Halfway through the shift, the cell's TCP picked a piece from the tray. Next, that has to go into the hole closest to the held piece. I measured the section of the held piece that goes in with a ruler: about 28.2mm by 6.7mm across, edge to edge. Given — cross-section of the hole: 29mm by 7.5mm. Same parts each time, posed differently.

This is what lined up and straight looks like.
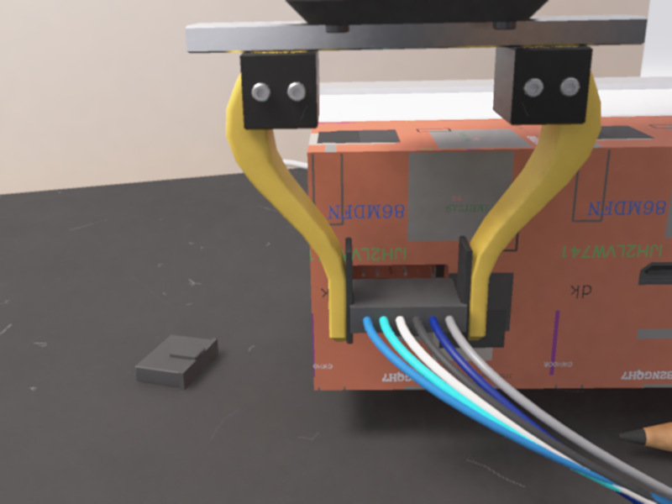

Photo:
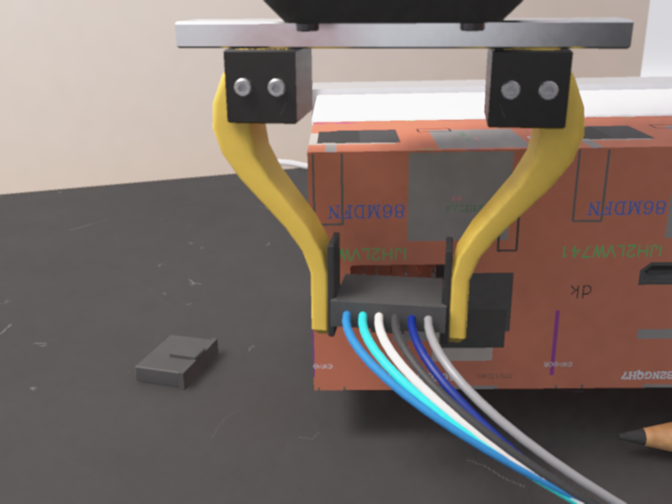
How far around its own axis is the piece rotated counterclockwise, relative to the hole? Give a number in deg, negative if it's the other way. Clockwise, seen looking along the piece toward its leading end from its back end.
-1
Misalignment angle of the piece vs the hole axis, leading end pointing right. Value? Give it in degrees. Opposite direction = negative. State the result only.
8
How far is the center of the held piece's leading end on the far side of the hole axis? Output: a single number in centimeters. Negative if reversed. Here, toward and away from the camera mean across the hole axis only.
-0.06
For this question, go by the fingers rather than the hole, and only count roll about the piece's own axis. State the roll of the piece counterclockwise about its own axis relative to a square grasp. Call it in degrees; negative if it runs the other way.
0
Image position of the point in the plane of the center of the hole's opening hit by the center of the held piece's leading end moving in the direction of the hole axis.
(391, 276)

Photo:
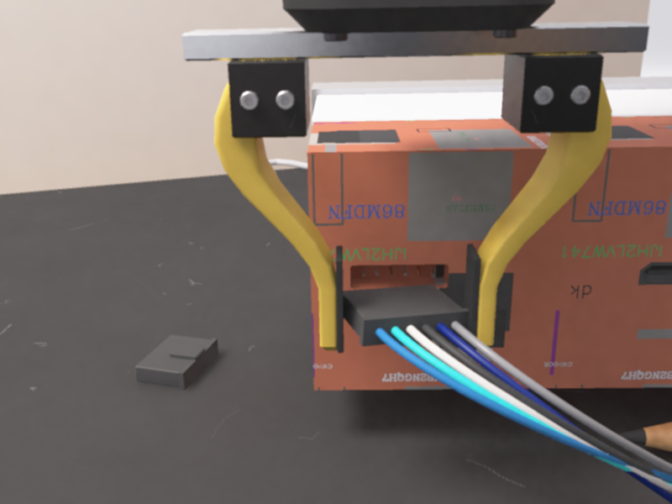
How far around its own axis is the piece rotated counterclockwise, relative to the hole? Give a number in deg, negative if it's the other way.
-4
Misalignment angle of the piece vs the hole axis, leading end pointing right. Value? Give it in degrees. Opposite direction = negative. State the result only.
-19
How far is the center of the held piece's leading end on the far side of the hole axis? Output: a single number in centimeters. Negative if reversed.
0.06
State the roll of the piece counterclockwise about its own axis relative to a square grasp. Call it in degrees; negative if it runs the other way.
-4
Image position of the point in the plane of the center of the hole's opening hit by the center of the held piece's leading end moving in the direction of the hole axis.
(384, 281)

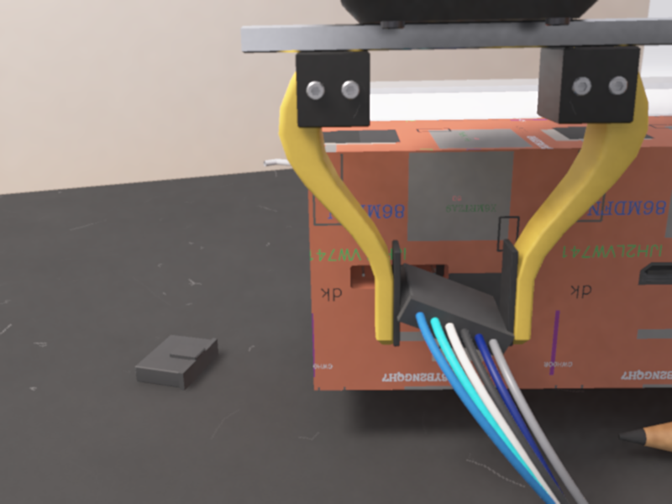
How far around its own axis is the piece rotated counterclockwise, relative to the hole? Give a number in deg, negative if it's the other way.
-24
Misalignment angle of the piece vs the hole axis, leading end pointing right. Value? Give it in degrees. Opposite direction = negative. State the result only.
0
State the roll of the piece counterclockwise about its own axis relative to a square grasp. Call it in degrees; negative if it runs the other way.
-25
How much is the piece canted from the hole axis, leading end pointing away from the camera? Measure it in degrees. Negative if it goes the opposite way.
-8
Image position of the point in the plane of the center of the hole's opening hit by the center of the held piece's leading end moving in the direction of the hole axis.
(438, 273)
